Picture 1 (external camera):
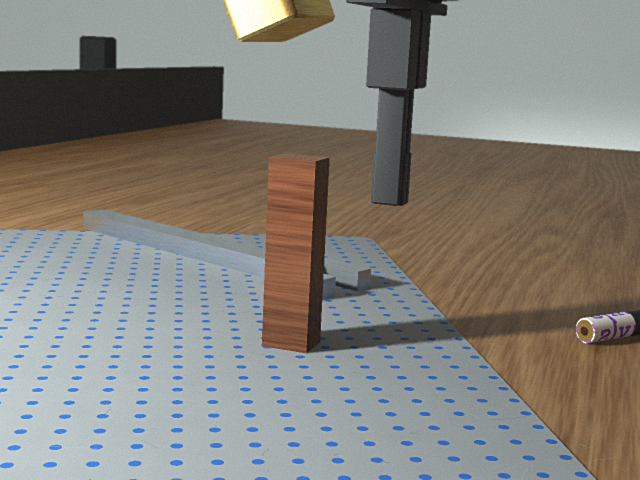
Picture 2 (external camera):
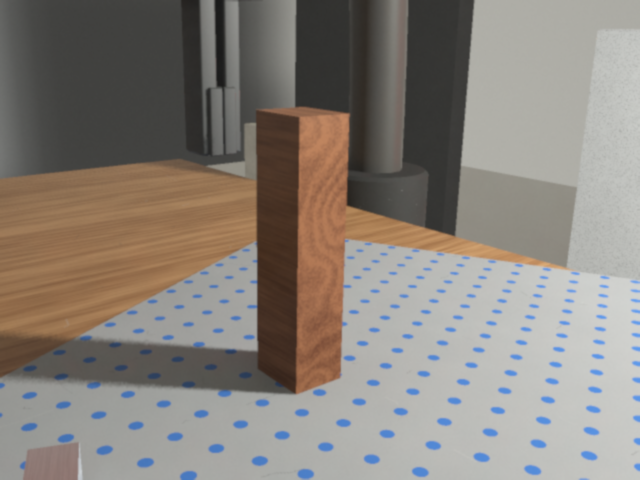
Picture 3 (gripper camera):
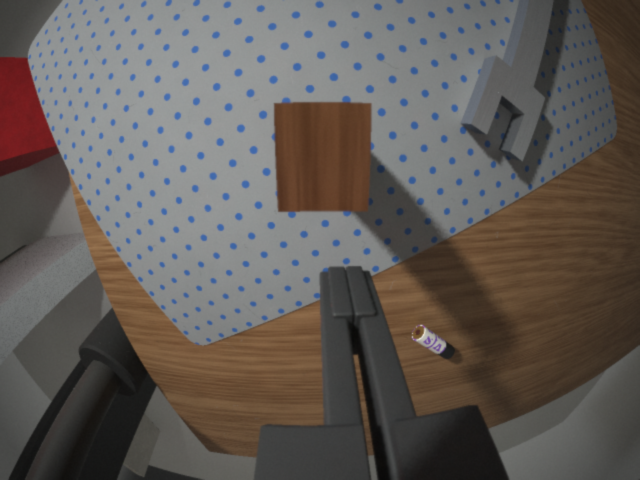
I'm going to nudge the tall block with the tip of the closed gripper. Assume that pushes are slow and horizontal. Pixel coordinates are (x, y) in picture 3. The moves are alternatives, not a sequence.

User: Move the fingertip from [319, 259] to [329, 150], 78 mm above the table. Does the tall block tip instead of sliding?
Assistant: Yes.

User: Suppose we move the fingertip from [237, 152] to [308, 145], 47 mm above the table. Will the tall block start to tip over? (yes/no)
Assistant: yes
